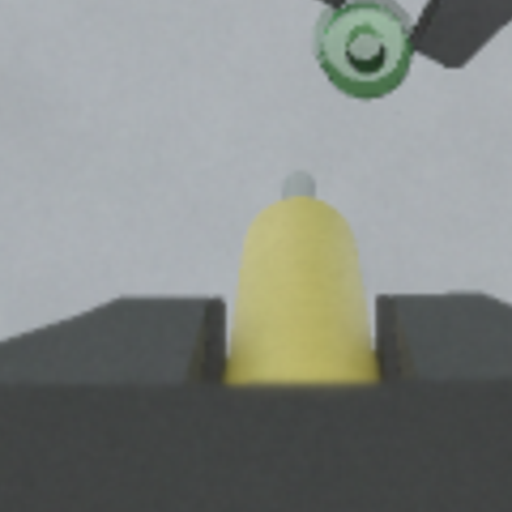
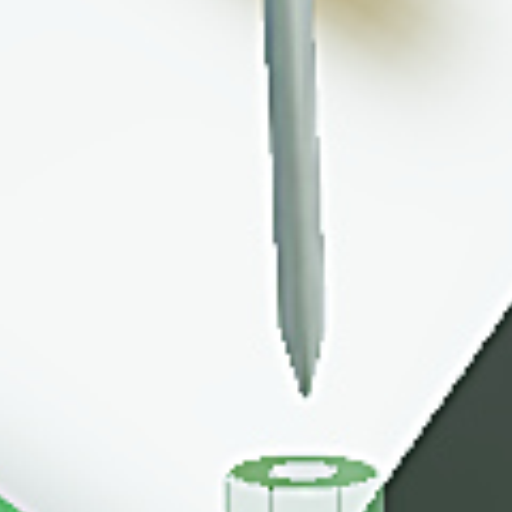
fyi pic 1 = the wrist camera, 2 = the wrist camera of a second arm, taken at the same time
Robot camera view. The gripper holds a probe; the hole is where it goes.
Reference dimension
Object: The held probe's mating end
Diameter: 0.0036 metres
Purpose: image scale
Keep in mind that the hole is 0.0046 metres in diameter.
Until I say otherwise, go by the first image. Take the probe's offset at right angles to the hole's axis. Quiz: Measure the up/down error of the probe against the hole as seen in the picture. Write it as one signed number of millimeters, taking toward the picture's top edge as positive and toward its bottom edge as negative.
-14 mm

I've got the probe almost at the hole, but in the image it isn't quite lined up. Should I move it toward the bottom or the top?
top

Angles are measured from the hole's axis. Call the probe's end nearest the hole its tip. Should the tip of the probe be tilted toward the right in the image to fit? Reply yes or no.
yes

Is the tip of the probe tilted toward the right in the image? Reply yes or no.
no

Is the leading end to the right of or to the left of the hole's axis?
Left

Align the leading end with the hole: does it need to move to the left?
No

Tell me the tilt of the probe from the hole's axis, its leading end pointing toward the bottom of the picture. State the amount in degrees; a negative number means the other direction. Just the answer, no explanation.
-1.9

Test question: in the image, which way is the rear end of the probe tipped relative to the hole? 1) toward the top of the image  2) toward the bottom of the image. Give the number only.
2
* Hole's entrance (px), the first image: (366, 54)
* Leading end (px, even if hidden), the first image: (299, 178)
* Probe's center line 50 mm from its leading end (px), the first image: (300, 278)
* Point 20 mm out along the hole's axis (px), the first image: (368, 66)
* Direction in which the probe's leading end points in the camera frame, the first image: [0.02, -0.15, 0.99]
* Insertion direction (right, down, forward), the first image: [0.05, -0.12, 0.99]
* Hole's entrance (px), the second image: (303, 471)
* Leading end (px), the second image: (305, 398)
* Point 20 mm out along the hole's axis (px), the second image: (303, 165)
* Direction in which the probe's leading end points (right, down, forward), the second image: [0.04, 0.96, 0.29]
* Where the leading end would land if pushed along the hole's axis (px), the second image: (305, 419)
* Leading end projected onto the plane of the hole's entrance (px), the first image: (299, 176)
